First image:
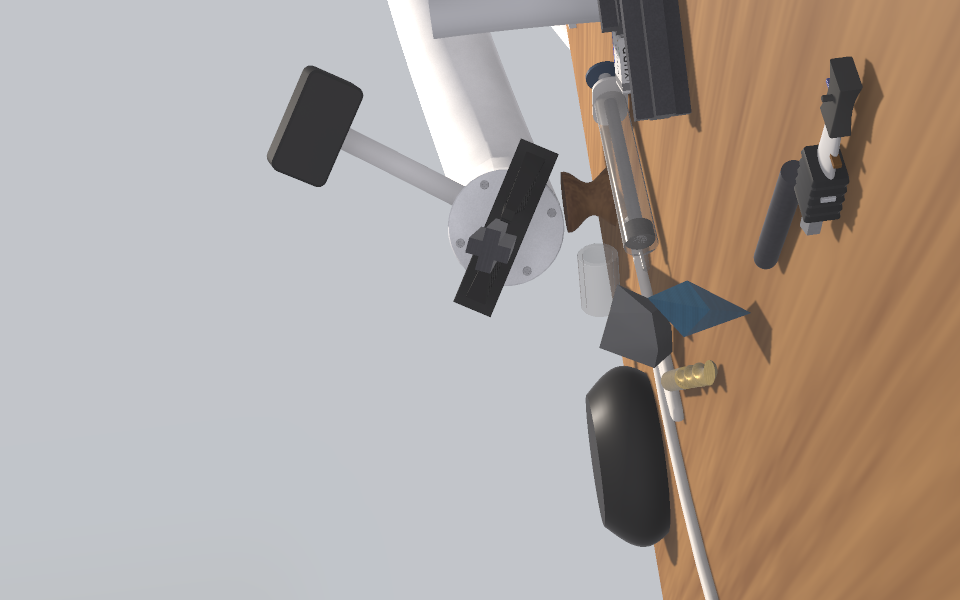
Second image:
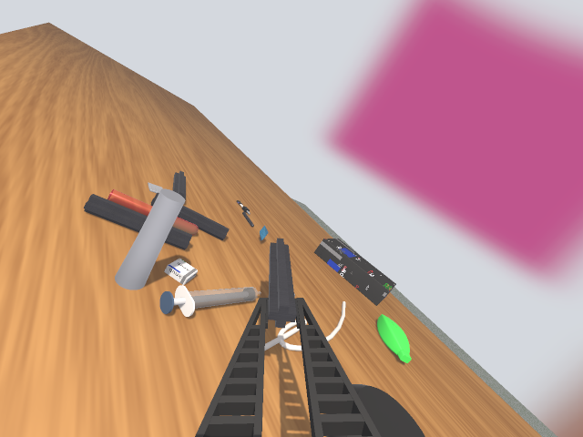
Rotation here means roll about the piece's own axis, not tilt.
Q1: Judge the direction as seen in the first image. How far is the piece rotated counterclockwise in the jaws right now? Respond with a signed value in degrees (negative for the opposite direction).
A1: +8
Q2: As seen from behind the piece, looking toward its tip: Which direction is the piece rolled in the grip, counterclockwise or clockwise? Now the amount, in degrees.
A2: clockwise, 8°
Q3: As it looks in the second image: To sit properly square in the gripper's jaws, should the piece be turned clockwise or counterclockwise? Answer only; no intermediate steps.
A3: counterclockwise
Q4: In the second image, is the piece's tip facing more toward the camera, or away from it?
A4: away
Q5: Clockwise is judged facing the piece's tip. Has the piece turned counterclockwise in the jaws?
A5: yes
